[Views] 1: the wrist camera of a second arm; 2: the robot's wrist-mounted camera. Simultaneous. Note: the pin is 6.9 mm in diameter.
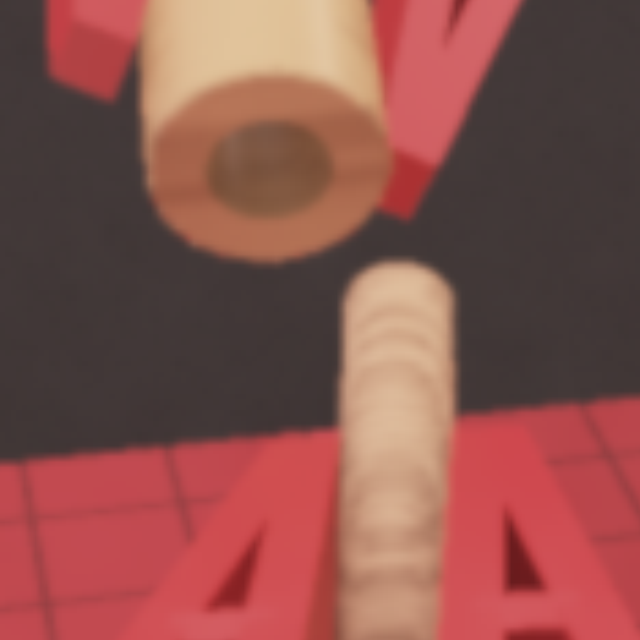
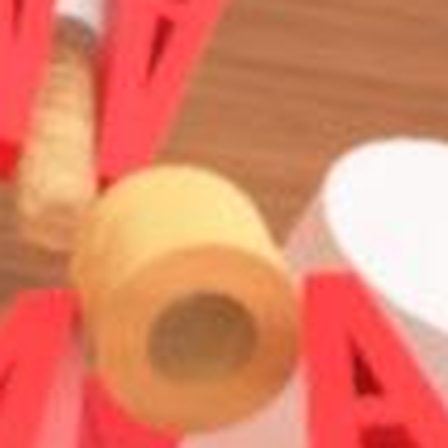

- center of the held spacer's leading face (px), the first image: [270, 171]
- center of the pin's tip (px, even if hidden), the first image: [399, 294]
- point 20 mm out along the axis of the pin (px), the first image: [401, 110]
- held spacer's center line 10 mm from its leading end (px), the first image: [259, 75]
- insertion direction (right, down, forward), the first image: [0.00, 0.75, -0.66]
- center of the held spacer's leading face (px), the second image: [168, 257]
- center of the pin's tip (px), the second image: [56, 227]
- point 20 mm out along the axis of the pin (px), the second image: [54, 335]
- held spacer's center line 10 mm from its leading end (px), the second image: [189, 309]
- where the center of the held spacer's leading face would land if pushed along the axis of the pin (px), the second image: [163, 216]
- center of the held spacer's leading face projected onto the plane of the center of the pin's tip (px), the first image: [264, 251]

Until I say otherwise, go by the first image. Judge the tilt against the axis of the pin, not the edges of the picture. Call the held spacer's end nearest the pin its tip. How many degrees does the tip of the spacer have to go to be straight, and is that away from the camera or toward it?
3°, toward the camera

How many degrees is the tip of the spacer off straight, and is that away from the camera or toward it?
3°, away from the camera

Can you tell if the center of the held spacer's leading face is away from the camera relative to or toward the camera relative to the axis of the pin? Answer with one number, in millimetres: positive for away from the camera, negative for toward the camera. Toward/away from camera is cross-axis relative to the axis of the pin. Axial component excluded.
-3.1

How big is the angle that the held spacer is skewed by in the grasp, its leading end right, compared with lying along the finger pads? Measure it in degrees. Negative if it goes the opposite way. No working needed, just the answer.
12

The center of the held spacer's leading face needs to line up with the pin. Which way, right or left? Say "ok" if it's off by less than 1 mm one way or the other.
right

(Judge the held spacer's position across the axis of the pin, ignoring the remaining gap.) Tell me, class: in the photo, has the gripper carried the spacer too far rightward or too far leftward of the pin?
It has carried it too far leftward.

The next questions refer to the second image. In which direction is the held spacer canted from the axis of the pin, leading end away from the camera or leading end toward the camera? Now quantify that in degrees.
1 degree away
